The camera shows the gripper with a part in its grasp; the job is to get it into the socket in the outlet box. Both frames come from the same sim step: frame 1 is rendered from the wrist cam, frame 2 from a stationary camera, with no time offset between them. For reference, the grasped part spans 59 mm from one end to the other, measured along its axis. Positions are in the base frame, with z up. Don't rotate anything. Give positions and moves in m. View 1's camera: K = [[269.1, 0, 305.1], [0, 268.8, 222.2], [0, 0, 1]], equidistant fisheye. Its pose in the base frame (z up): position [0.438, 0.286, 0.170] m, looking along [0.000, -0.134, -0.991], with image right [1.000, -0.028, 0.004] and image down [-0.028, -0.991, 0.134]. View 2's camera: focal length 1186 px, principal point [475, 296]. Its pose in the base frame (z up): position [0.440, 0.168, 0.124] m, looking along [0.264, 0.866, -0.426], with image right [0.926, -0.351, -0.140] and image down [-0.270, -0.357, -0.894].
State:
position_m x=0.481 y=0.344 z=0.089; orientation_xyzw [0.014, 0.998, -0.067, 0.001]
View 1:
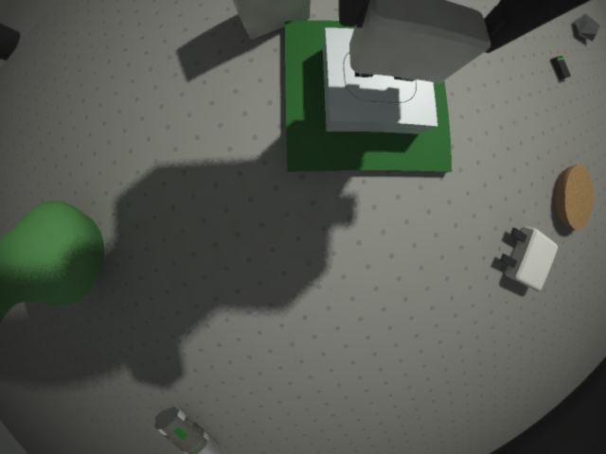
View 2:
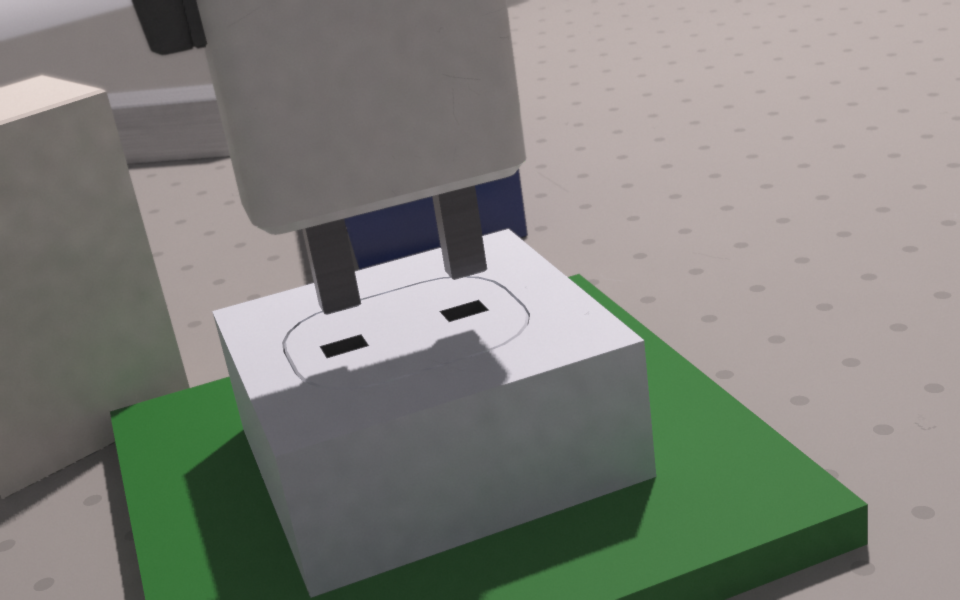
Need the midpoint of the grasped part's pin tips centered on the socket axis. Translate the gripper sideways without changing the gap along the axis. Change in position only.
x=0.000 y=0.005 z=0.000

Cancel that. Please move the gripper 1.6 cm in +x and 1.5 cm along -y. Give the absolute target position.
x=0.497 y=0.329 z=0.089
